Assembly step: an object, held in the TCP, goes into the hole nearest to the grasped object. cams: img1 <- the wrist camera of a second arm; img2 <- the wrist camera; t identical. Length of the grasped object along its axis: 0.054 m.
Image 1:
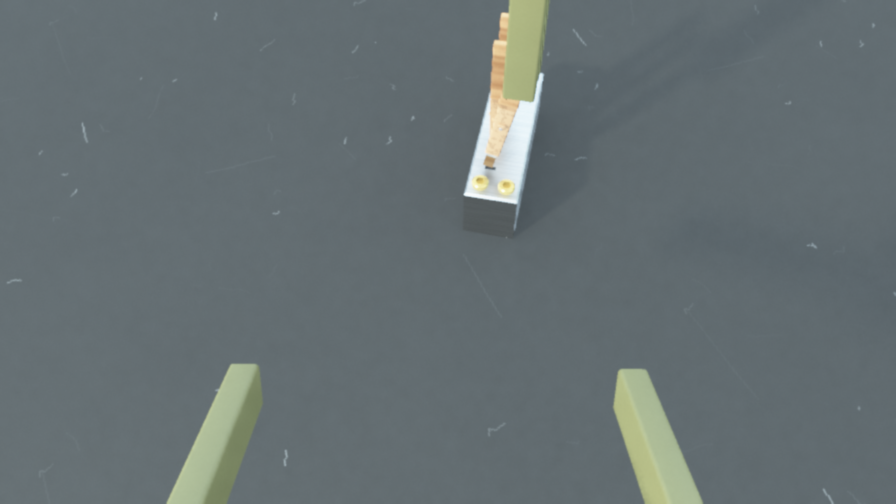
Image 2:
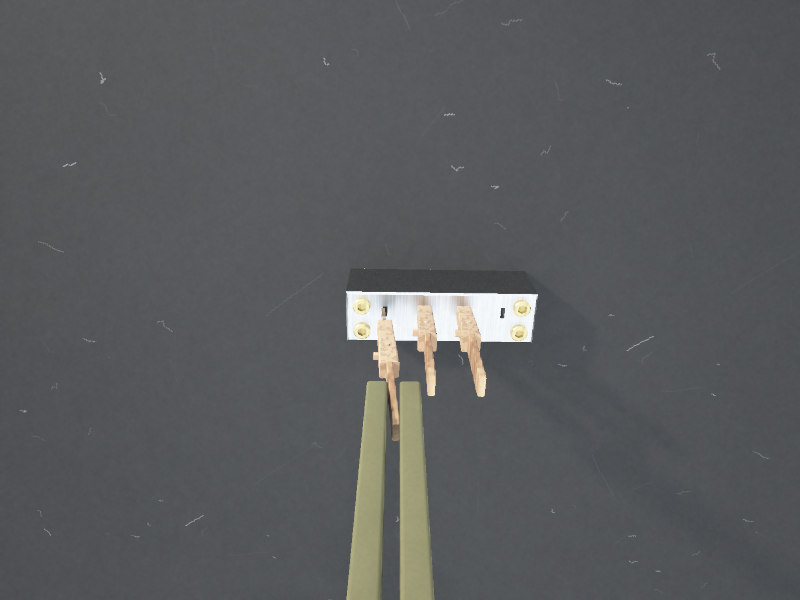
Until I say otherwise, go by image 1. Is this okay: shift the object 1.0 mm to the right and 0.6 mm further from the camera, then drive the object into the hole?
No. Tilt the object's tail end 11° to the left and 4° nearer to the camera, pivoting on its tip. Then make that move, and guide it straight in.

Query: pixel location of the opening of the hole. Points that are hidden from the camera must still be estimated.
(490, 167)

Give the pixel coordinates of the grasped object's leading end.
(487, 165)

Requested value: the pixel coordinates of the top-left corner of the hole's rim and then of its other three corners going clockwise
(485, 165), (496, 167), (495, 170), (484, 168)

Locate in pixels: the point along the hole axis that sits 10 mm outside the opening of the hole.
(491, 149)

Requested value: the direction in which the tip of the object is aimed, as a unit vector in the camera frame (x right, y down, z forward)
[-0.19, 0.59, 0.79]

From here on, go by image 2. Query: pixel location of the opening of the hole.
(385, 311)

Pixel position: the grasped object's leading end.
(382, 312)

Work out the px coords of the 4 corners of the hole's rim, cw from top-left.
(383, 306), (387, 306), (387, 316), (383, 316)

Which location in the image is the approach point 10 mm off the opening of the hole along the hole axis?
(384, 324)

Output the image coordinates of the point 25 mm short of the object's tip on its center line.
(388, 360)

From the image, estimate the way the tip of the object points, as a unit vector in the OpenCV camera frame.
[-0.09, -0.57, 0.81]

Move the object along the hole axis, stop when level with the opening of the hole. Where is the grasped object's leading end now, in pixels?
(383, 309)

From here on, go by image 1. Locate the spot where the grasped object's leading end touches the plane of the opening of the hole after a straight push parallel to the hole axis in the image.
(487, 169)
